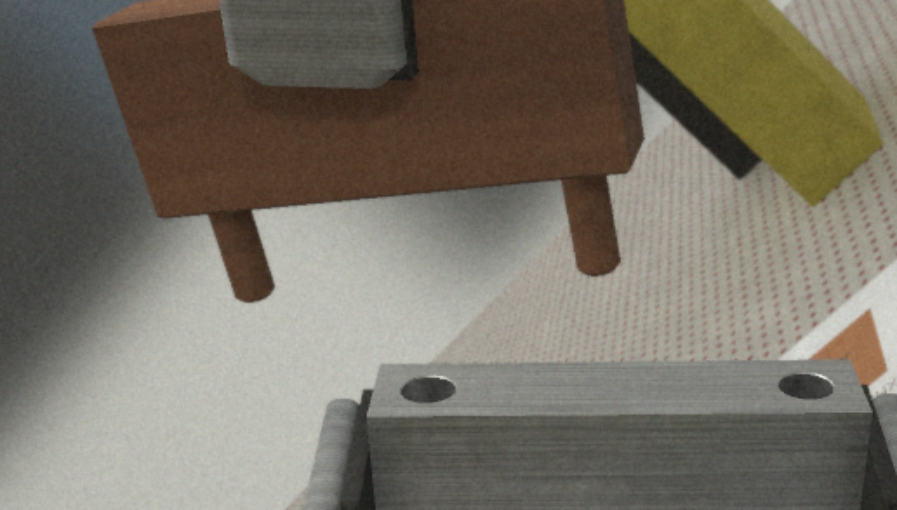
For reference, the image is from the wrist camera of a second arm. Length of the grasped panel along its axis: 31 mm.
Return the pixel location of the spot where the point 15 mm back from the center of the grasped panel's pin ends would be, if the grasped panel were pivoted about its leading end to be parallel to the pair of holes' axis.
(412,145)
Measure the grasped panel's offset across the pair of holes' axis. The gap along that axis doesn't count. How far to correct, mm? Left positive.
-20.0 mm
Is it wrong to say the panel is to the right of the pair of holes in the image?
Yes
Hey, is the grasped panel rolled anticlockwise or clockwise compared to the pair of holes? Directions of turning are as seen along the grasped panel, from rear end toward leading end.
Clockwise
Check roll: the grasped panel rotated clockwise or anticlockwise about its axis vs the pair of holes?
Clockwise
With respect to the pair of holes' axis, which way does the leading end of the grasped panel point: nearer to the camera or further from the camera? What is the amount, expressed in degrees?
1° nearer
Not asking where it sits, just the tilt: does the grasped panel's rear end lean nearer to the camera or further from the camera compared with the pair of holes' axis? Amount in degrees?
1° further
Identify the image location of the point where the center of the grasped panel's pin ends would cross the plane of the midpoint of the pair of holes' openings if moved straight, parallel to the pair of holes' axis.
(426,349)
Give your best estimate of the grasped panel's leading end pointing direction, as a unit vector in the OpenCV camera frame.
[0.17, 0.86, 0.48]
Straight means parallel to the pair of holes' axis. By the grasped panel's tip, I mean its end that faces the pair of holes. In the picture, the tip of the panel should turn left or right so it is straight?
left
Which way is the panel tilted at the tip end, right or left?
Right
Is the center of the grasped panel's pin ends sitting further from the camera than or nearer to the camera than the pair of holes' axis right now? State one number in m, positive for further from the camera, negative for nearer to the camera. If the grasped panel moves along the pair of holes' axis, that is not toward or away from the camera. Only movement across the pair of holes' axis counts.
0.0097
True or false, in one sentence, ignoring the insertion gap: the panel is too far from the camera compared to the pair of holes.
True, it is too far from the camera.
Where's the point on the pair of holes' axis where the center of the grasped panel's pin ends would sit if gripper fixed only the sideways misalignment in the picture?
(618,318)
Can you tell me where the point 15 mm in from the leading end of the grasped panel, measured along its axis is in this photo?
(387,146)
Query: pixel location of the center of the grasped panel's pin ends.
(421,283)
